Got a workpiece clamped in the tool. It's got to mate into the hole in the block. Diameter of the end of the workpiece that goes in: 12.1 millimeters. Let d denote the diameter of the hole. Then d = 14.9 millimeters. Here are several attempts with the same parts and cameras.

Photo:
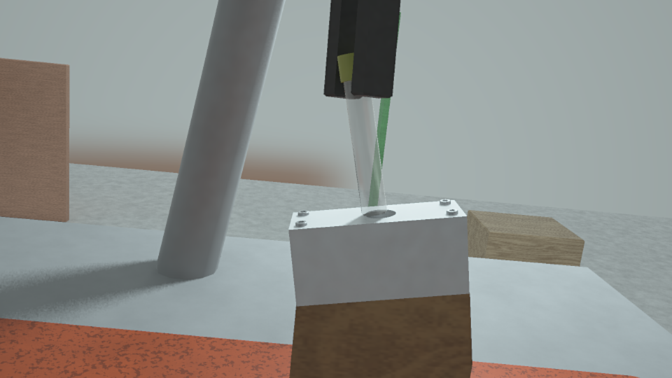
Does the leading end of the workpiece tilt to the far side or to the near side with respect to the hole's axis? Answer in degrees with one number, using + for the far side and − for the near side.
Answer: -6

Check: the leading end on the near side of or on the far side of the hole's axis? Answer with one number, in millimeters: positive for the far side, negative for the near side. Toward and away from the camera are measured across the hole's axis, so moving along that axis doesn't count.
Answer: -1.8
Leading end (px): (374, 213)
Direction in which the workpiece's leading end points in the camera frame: [0.14, 0.98, 0.11]

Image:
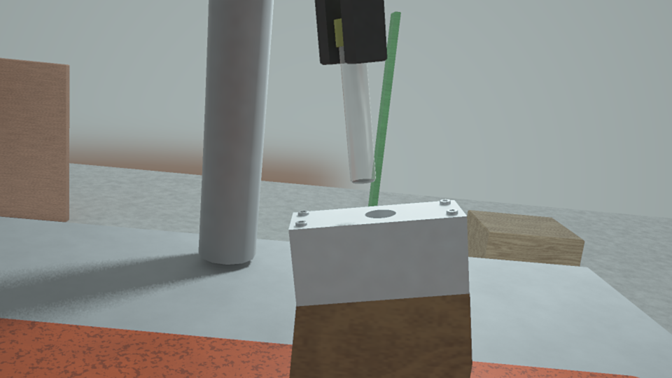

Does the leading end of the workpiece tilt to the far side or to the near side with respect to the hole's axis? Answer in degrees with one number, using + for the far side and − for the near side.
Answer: -1

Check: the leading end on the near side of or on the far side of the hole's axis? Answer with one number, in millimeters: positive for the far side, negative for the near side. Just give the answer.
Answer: 1.7
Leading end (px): (363, 181)
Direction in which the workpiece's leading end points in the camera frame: [0.09, 0.98, 0.20]

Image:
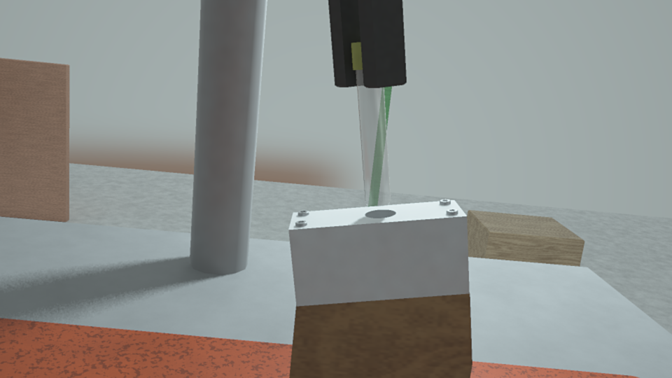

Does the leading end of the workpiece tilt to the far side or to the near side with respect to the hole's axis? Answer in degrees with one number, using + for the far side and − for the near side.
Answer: 0

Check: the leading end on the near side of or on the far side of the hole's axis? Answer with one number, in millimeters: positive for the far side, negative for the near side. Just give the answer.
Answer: -0.7
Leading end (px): (378, 203)
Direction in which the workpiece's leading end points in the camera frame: [0.08, 0.97, 0.22]

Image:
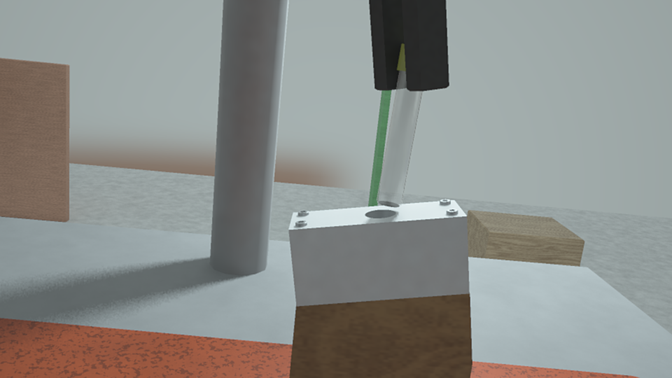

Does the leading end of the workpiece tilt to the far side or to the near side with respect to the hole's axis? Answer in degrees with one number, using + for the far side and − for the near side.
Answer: -2

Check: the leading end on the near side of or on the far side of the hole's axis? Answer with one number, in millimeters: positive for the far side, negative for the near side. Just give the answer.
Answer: 3.4
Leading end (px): (388, 204)
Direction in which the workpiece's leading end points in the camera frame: [-0.16, 0.97, 0.19]

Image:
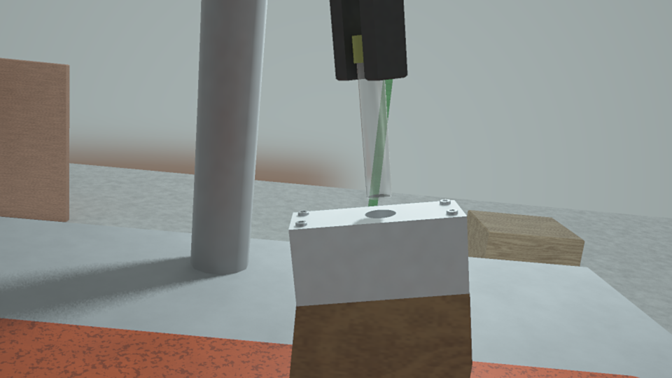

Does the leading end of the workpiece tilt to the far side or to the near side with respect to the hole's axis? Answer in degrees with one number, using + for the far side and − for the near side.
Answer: 0

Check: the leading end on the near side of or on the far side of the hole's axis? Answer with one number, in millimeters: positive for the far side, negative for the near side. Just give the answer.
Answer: 0.0
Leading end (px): (379, 196)
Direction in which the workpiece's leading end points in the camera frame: [0.08, 0.97, 0.21]
